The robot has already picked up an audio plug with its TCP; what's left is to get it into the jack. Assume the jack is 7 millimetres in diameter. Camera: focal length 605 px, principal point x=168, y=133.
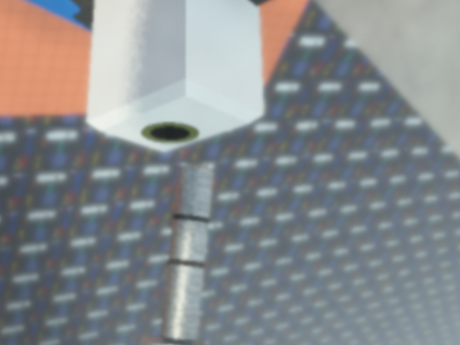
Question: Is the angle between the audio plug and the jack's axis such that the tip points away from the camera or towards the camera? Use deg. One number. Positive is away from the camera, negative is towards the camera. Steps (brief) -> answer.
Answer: If it were straight, the audio plug would be seen about 72° from end-on
It's seen about 80° from end-on
Its back end leans 80 - 72 = 8° away from the camera, so its tip points towards the camera
=> -8
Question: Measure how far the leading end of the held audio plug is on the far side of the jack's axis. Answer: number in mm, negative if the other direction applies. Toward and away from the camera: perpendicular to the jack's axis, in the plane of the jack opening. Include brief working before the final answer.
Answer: Tip at x=196, y=165, jack at x=170, y=133
Gap along the axis ≈ 4.0 mm
Pushed straight in, it lands at x=196, y=144
Its miss has a component of 11.2 px away from the camera
Scale that way ≈ 2.01 px/mm
Offset = 11.2 / 2.01 = 5.6 mm
=> 5.6
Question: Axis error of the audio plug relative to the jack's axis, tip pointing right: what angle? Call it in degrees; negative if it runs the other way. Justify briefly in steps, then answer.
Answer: Tip at x=196, y=165
20 mm back along its center line: x=184, y=281
If it were straight, that would be at x=196, y=280
The difference has a component of 12.3 px left
At about 5.97 px/mm, that's 12.3 / 5.97 = 2.1 mm
Its back end leans asin(2.1 / 20) = 6° that way, so its tip points right
=> 6
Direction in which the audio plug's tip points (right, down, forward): [0.11, -0.97, 0.21]
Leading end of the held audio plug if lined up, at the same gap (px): x=169, y=155
